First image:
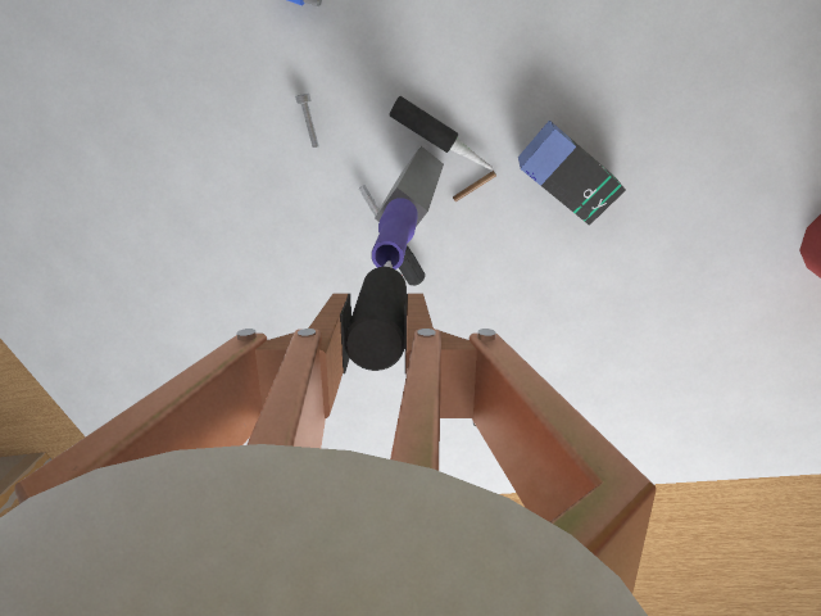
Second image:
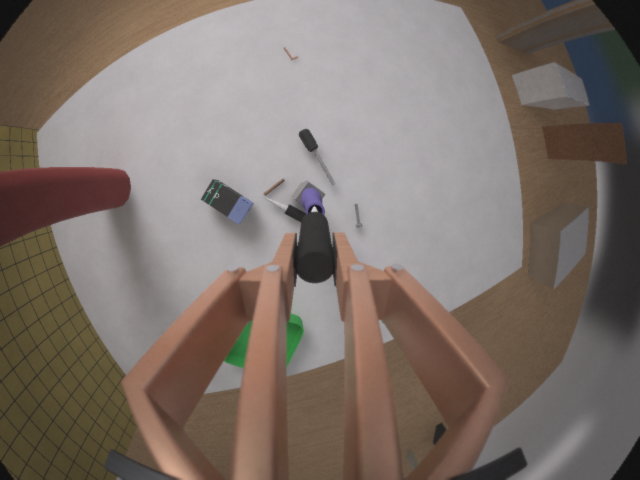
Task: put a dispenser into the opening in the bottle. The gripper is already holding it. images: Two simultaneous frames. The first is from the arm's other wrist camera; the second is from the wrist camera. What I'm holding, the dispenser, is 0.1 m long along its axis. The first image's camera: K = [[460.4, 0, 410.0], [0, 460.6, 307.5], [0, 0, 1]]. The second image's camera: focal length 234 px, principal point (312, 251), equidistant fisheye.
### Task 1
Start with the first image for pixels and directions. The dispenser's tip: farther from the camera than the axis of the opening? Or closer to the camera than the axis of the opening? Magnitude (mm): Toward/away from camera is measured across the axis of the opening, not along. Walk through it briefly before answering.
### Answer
The first image: tip at (388, 263), opening at (387, 256)
The second image: tip at (314, 207), opening at (315, 211)
Let g be the gap along the axis, d the offset away from the first image's camera, and s the offset to the right in the first image
s ≈ 1.8 mm
In the first image it looks 3.0 mm out along the axis: 0.33 g + 0.94 d - 0.01 s = 3.0
In the second image it looks -3.4 mm out along the axis: 0.22 g - 0.8 d - 0.56 s = -3.4
Solving: g = 0.4 mm, d = 3.1 mm
Final answer: farther, 3.1 mm
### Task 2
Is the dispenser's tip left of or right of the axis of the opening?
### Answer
right
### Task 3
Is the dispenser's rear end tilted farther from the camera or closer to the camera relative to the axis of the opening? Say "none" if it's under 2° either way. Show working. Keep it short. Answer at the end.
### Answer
If it were straight, the dispenser would be seen about 20° from end-on
It's seen about 15° from end-on
Its rear end leans 20 - 15 = 5° closer to the camera, so its tip points farther from the camera
Final answer: closer
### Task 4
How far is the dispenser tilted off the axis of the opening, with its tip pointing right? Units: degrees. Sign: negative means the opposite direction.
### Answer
-2
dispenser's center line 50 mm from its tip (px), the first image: (383, 293)
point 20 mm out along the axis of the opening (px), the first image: (382, 269)
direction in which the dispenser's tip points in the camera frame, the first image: [0.00, -0.34, 0.94]
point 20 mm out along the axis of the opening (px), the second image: (317, 217)
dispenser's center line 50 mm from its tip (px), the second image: (314, 228)
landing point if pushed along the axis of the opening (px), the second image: (314, 207)
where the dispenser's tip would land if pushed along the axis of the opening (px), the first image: (388, 262)
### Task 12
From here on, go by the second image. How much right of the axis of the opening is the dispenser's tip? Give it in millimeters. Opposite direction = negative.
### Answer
-0.8
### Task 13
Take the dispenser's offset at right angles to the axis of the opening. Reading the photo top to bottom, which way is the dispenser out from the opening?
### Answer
Toward the top
